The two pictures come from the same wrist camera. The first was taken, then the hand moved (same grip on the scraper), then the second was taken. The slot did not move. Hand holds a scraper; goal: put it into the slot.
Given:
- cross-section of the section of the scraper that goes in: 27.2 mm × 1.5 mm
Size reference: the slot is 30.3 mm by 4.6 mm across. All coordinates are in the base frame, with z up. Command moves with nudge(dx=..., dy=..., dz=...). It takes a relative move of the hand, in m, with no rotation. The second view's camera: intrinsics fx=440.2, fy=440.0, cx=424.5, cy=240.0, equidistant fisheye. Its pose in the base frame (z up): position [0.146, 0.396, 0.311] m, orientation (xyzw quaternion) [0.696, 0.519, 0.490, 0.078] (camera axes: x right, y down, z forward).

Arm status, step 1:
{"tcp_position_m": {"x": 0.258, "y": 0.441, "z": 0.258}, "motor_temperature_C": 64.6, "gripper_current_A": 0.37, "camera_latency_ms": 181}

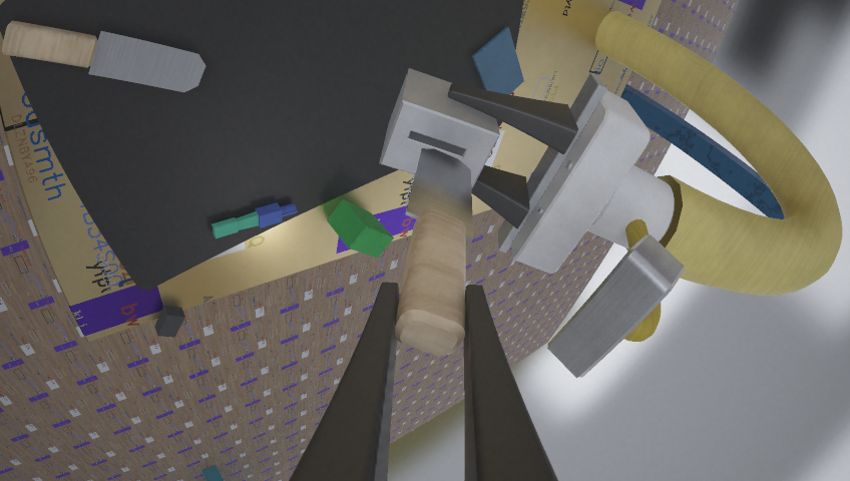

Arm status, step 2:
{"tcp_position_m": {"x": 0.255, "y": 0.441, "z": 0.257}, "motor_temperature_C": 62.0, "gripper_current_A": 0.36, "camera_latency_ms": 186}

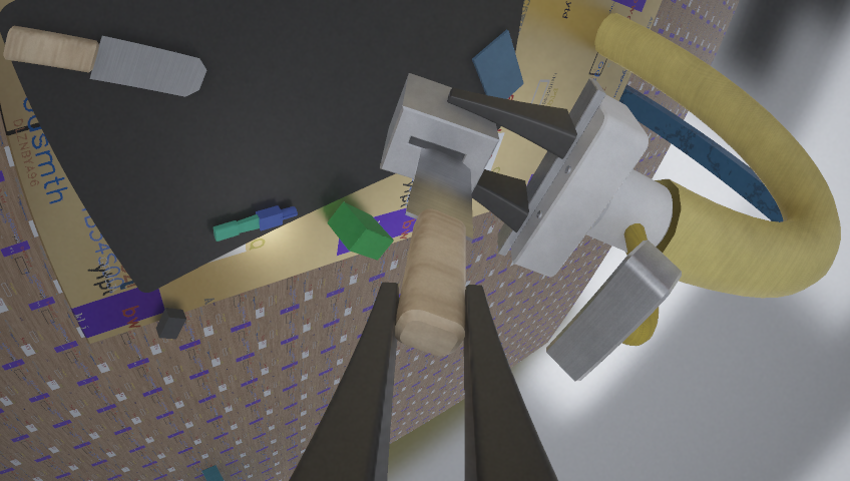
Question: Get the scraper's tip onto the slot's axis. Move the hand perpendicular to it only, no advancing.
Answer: nudge(dx=-0.002, dy=-0.004, dz=-0.003)

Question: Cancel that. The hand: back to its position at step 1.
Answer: nudge(dx=0.003, dy=0.000, dz=0.001)
